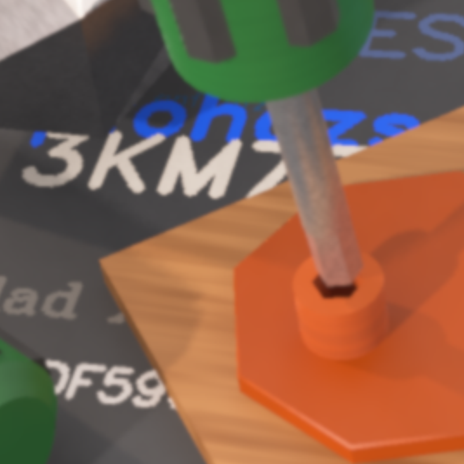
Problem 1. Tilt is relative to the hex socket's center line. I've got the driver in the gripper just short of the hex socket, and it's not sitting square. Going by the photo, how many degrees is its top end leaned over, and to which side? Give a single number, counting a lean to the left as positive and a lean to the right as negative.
5°

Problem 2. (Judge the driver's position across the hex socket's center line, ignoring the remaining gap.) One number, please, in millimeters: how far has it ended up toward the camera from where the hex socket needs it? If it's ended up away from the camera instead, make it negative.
+1 mm

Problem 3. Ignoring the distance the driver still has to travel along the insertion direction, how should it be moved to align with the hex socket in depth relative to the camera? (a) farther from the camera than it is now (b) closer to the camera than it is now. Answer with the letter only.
a

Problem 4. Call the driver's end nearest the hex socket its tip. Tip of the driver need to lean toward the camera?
Yes

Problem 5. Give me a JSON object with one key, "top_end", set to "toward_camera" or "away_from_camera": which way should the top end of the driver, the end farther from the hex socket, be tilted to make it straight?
{"top_end": "away_from_camera"}

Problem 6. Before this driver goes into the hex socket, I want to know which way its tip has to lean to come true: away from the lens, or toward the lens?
Toward the lens
